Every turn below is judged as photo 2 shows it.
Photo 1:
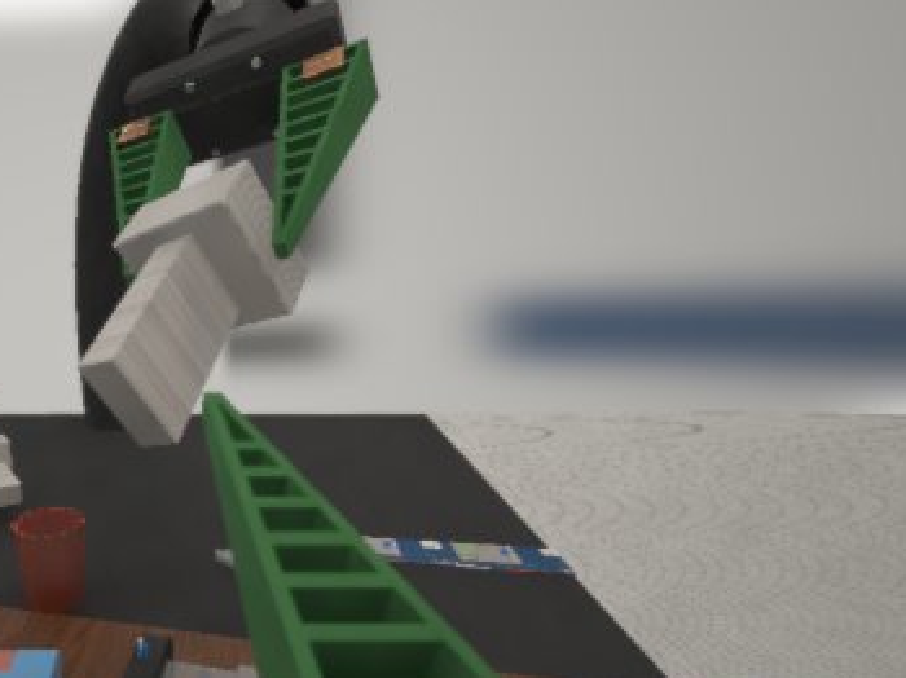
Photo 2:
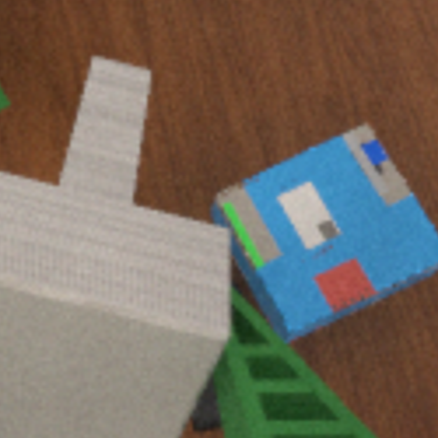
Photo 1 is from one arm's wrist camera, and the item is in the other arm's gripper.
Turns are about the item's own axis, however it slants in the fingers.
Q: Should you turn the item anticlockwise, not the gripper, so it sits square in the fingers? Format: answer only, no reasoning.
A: yes
